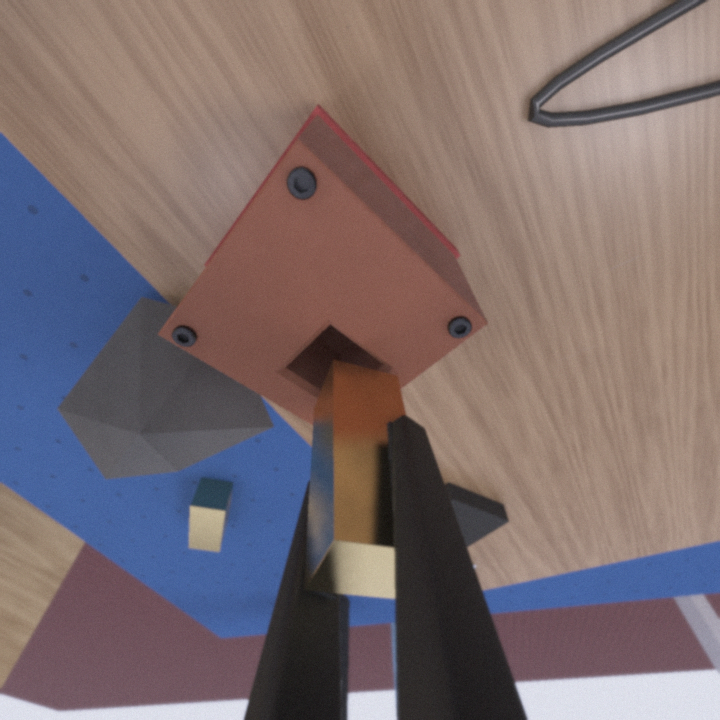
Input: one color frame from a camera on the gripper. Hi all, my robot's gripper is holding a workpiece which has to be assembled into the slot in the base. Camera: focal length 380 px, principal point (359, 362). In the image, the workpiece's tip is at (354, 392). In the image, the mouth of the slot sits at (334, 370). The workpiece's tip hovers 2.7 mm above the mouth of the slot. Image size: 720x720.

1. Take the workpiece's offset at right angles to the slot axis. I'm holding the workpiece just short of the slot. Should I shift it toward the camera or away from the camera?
I should shift it toward the camera.

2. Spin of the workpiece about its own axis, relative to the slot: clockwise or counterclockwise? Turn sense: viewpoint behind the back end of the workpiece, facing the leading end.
Counterclockwise

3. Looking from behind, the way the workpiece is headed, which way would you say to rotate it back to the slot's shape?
Clockwise.

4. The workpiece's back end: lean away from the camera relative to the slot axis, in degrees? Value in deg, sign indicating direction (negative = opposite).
-1

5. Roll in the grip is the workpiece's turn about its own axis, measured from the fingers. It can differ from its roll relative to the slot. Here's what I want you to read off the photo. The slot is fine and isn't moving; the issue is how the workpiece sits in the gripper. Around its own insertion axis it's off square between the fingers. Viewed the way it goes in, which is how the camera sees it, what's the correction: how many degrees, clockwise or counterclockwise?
23 degrees clockwise

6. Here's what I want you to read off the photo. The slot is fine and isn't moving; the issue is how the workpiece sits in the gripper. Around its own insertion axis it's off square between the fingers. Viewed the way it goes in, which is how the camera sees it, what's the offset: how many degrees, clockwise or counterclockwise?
23 degrees counterclockwise

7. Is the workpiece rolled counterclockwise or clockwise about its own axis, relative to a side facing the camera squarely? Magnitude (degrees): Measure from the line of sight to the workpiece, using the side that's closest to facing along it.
23° clockwise

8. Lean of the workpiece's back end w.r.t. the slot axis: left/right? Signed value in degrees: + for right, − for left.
3
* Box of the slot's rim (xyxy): [284, 327, 384, 405]
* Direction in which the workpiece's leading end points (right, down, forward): [-0.06, -0.60, 0.80]
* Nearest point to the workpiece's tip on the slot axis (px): (333, 376)
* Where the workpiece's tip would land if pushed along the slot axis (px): (354, 386)
